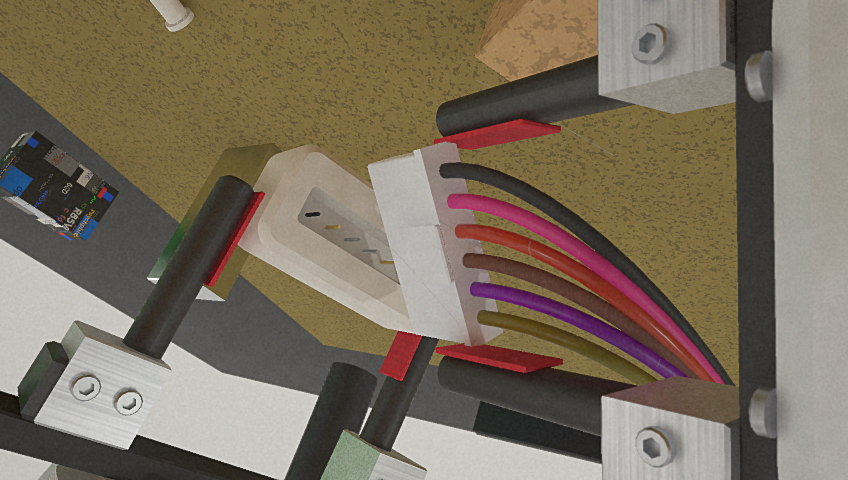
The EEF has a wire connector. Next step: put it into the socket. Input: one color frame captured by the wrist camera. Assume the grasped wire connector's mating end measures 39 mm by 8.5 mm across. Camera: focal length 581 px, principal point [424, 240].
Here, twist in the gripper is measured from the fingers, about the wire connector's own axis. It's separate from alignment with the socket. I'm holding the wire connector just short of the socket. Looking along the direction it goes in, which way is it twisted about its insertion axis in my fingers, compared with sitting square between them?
Counterclockwise

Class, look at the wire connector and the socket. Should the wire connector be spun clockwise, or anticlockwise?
anticlockwise

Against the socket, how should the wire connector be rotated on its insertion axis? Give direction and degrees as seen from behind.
Anticlockwise 43°
